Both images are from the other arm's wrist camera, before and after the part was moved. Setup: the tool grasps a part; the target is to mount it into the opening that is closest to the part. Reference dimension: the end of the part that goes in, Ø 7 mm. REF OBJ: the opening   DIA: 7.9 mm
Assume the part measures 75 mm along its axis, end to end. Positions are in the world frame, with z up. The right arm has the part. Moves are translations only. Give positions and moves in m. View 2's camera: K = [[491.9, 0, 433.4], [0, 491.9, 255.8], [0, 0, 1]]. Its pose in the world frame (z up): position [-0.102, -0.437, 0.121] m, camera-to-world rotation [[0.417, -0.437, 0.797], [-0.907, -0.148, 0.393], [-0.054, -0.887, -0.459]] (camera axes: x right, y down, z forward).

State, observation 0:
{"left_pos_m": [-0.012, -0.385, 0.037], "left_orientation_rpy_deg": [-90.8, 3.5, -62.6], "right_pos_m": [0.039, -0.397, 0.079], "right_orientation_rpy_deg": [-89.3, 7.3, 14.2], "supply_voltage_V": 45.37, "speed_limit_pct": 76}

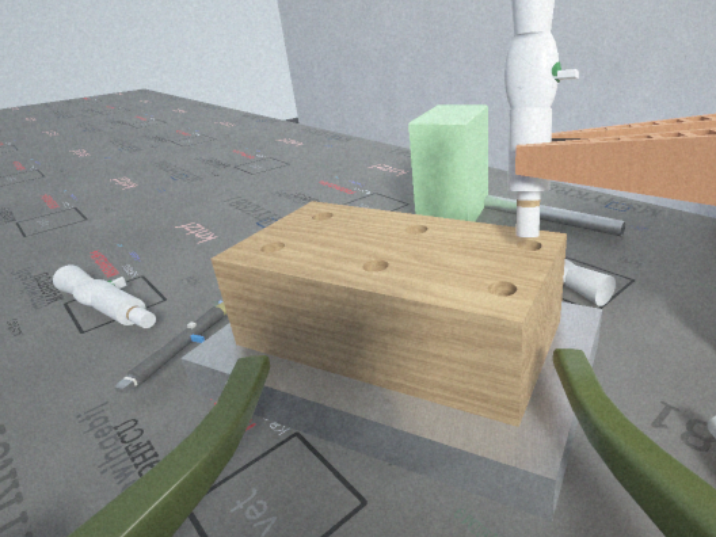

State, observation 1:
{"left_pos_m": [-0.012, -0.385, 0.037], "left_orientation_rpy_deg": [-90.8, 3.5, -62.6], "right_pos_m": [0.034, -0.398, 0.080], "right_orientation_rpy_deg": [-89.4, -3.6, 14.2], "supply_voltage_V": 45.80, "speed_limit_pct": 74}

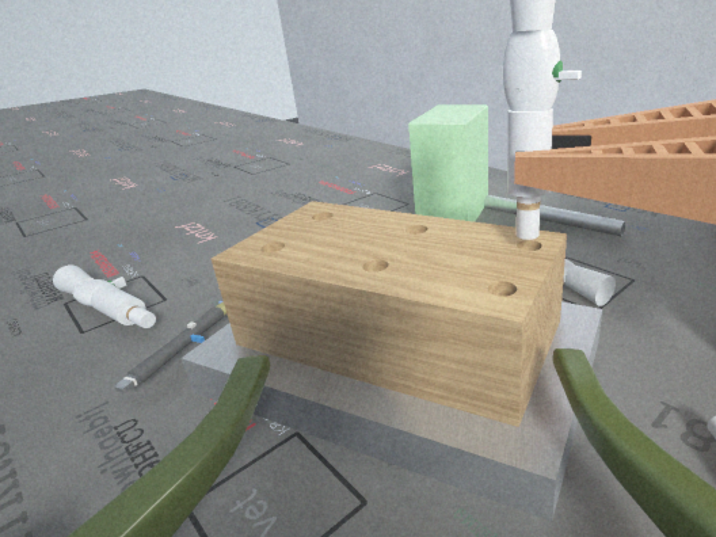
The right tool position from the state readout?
[0.034, -0.398, 0.080]

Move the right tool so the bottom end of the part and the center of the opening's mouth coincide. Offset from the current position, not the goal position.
[0.003, 0.000, -0.005]

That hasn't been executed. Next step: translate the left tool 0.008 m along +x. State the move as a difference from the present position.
[0.008, 0.000, 0.000]
